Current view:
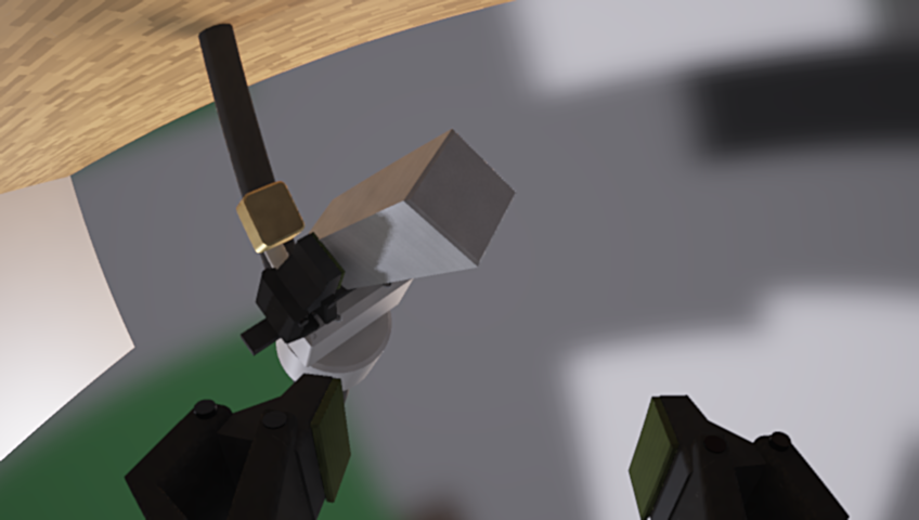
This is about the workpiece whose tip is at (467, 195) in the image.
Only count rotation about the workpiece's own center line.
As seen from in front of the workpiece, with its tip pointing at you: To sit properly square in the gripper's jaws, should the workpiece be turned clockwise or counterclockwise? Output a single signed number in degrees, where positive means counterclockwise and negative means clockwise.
-24

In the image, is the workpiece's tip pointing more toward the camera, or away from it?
Toward

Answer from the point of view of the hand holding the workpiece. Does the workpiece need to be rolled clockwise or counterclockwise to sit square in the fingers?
Counterclockwise

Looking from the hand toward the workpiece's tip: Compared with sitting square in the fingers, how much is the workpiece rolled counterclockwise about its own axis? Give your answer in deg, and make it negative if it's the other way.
-24
